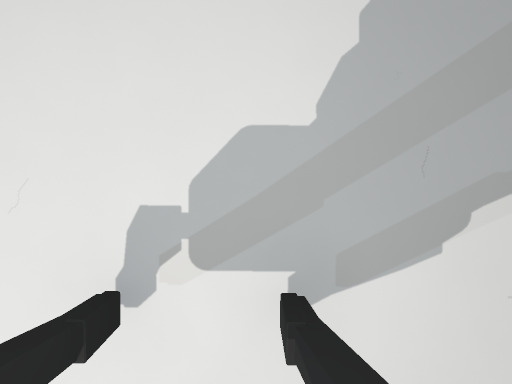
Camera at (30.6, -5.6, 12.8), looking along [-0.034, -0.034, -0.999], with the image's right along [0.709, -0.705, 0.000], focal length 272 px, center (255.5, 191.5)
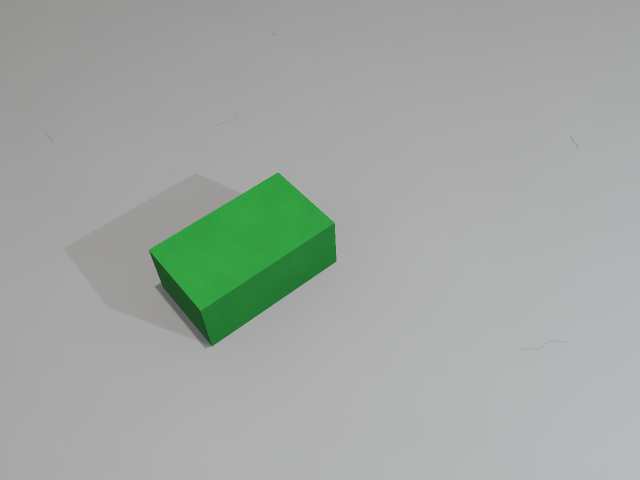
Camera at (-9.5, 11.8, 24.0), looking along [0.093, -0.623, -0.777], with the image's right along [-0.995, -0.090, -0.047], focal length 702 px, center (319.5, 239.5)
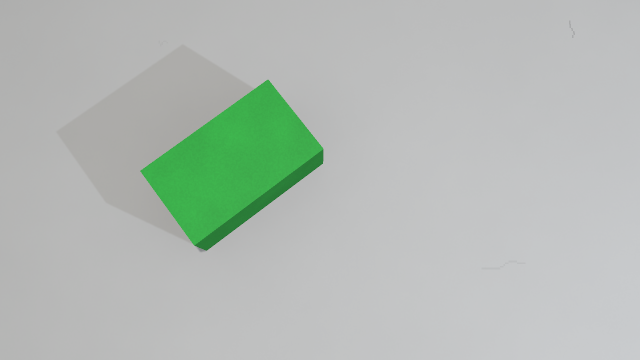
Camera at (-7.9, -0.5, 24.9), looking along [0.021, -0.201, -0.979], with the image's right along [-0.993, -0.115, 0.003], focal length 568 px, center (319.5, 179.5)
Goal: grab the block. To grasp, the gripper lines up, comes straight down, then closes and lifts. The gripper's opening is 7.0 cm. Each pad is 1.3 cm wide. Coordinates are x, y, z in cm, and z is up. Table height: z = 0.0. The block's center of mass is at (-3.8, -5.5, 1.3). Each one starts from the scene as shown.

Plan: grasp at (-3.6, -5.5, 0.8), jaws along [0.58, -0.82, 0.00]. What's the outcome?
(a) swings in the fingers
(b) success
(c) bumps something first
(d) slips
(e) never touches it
b

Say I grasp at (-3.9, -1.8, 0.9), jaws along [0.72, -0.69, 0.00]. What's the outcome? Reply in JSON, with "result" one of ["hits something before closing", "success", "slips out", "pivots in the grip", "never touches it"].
{"result": "hits something before closing"}

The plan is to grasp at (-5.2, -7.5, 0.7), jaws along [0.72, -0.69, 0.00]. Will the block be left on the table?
No.

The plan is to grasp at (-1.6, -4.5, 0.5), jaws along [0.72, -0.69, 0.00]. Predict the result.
It's held firmly, and lifts cleanly.

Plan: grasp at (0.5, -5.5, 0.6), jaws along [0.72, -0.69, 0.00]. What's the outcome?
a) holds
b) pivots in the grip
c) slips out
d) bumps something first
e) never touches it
d

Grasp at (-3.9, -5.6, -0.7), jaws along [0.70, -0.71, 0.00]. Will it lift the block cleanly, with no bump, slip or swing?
No

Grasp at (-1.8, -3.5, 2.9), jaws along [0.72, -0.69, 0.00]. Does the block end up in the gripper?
No.

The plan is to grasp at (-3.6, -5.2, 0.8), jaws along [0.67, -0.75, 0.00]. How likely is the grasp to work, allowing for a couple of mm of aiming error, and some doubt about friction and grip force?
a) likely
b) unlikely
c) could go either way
a

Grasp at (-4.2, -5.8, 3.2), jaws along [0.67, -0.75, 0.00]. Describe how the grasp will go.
The fingers miss it, and close on air.
